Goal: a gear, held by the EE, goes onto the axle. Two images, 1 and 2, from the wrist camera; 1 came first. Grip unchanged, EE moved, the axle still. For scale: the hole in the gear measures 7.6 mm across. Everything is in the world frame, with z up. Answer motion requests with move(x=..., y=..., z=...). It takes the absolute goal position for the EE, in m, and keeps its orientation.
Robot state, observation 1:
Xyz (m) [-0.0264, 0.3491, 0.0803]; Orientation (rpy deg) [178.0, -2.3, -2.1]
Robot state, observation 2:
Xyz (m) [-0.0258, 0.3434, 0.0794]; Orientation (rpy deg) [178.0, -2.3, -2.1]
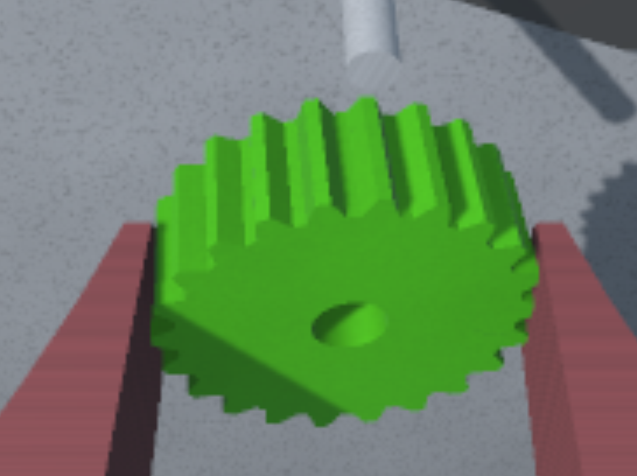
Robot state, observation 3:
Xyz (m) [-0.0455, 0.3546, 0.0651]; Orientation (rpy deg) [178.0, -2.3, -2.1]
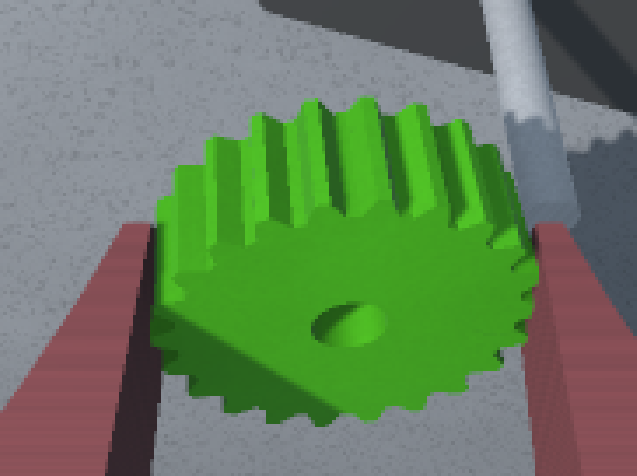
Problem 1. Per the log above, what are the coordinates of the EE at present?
[-0.0455, 0.3546, 0.0651]
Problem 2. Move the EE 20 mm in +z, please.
move(x=-0.0455, y=0.3546, z=0.0851)
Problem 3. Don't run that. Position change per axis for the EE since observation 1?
[-0.0191, 0.0055, -0.0152]
